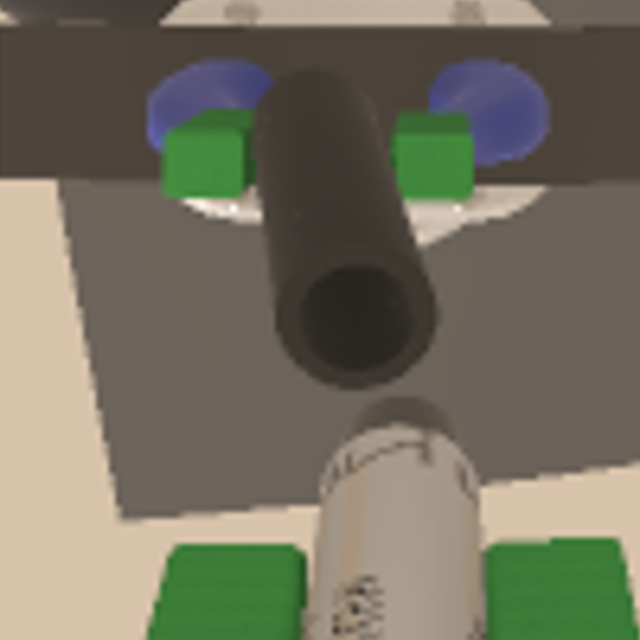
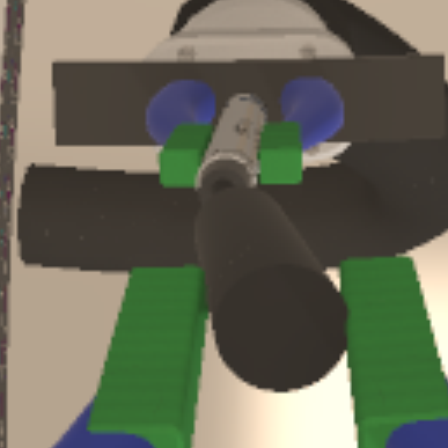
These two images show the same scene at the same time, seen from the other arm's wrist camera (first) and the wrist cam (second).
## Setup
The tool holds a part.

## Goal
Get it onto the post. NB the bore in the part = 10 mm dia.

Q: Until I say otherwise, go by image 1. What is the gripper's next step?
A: Tilt the part's tail end 7° right and 3° away from the camera, pivoting on its leading end. Shift the part 4 mm right. Then slide it straight on.
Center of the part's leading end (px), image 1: [357, 318]
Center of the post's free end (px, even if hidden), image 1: [403, 424]
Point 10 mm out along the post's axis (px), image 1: [405, 377]
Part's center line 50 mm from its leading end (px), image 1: [316, 141]
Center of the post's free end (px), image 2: [221, 198]
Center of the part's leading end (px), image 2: [240, 231]
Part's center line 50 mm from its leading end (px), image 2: [277, 317]
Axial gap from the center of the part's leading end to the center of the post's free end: 24 mm
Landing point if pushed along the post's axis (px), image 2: [246, 196]
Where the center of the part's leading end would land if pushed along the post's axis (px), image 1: [345, 422]

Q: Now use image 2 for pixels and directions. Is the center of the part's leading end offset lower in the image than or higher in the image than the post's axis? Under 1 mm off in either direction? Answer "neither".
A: neither
